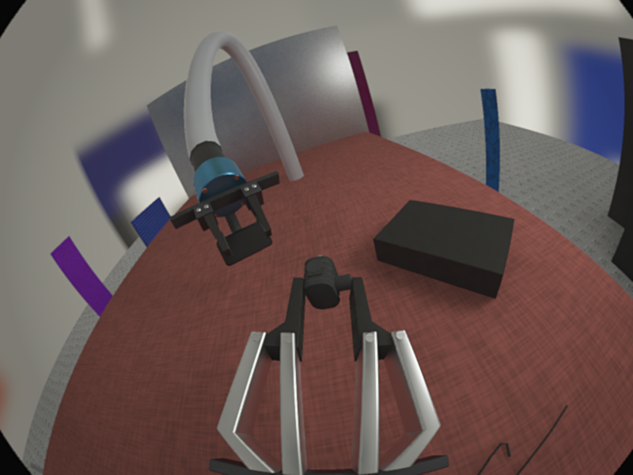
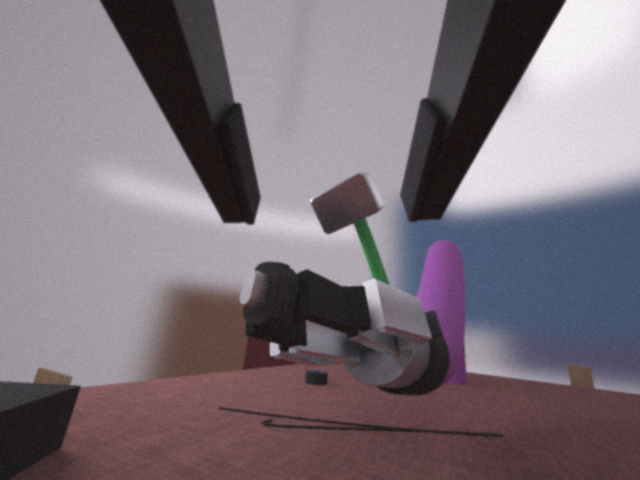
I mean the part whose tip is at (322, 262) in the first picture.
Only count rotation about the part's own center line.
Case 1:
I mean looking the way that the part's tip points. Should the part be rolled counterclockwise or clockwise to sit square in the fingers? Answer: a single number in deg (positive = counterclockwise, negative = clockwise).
-17

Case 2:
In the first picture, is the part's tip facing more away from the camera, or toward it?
Away

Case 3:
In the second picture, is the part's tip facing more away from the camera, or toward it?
Toward
